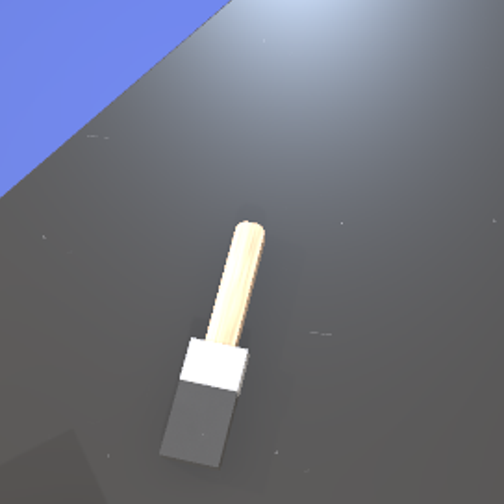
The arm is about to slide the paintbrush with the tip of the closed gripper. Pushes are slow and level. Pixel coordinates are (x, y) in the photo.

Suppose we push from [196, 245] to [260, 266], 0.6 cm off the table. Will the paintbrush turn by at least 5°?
Yes.
